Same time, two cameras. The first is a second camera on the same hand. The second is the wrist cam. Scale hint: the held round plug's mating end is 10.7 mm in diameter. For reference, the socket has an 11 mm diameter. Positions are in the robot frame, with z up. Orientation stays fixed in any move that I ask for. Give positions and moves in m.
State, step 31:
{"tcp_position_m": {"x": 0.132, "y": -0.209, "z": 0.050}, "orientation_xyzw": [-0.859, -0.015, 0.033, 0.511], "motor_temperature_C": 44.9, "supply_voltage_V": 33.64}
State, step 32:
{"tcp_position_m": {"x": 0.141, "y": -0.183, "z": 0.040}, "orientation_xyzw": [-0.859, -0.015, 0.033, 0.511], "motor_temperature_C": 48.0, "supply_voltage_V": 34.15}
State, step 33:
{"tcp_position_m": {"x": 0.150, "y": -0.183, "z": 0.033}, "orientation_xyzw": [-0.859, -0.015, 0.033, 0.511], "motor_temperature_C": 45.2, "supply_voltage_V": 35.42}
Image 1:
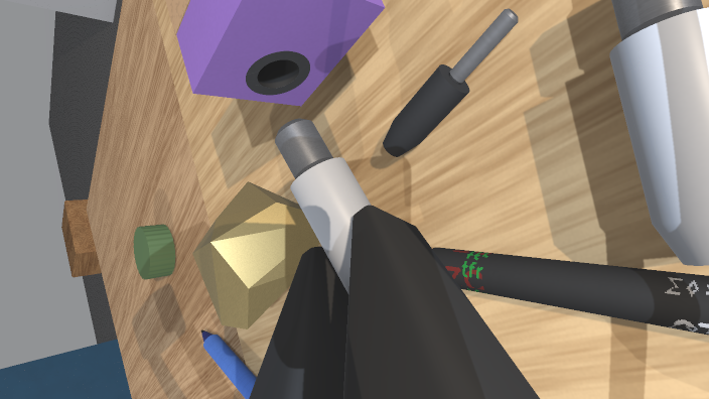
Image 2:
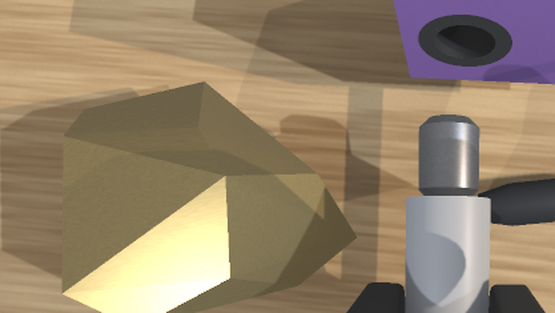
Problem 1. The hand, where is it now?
{"x": 0.150, "y": -0.183, "z": 0.033}
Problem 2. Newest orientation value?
[-0.859, -0.015, 0.033, 0.511]
